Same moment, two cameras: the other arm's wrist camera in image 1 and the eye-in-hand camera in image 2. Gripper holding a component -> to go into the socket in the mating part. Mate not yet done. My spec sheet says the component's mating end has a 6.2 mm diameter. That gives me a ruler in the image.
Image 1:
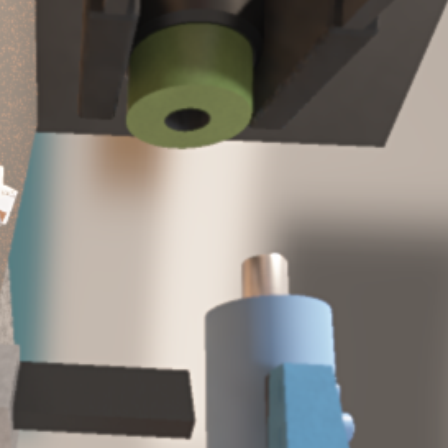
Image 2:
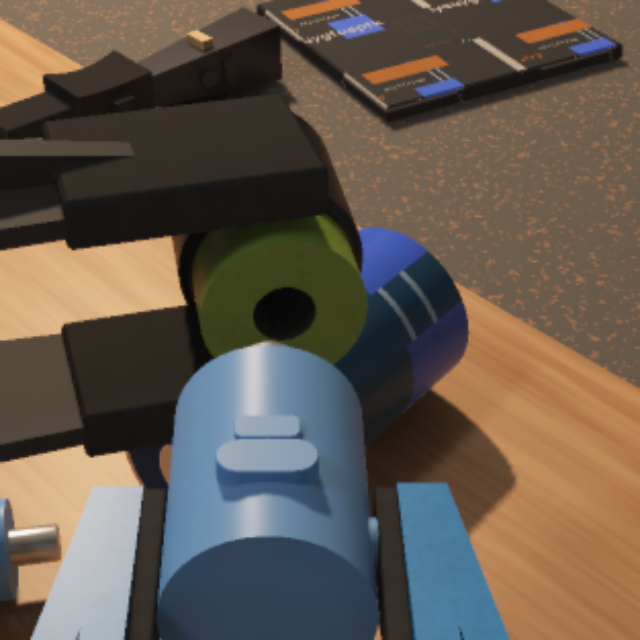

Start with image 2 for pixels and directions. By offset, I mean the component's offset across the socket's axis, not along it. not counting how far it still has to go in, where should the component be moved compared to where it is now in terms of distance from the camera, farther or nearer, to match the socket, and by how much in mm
farther, 11.2 mm
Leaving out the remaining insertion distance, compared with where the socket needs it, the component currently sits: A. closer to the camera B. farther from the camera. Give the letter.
A
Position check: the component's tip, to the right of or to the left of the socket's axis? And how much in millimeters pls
left, 2.9 mm
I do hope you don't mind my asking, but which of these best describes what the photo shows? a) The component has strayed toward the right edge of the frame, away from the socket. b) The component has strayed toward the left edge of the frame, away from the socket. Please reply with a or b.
b
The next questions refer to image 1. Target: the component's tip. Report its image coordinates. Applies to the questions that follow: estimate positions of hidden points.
[263, 263]
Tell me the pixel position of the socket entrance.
[187, 120]
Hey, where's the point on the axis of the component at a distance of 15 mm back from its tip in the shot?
[267, 365]
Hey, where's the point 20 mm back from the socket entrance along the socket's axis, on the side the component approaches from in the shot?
[183, 247]
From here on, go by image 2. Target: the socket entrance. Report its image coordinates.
[284, 314]
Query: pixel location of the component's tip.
[269, 367]
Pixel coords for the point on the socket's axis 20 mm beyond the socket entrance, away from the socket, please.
[315, 427]
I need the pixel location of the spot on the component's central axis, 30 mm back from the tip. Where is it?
[267, 609]
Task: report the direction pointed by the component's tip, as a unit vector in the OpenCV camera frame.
[-0.02, -0.49, 0.87]
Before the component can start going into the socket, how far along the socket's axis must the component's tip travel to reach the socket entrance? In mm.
23.3 mm
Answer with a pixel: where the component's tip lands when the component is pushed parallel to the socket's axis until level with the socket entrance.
[237, 237]
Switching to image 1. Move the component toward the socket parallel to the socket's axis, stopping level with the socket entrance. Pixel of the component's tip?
[266, 106]
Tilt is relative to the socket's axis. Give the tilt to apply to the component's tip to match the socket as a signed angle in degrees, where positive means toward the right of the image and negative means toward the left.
+2°
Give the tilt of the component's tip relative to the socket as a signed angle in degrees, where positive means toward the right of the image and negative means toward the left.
-2°
